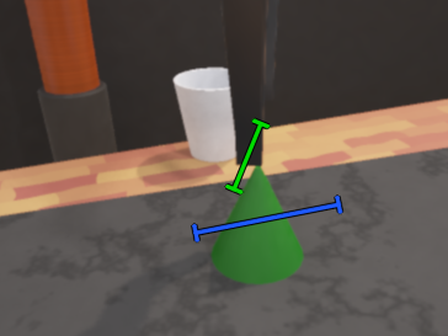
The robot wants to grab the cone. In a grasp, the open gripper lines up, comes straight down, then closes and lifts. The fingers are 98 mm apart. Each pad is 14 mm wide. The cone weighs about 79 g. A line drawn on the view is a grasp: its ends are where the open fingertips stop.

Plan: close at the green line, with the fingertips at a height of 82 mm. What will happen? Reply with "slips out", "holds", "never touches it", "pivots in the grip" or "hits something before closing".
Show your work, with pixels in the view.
Open fingertips: (234, 189) and (260, 123)
Way in: clear.
Between the pads: nothing. They close 11 mm short of it.
Answer: never touches it
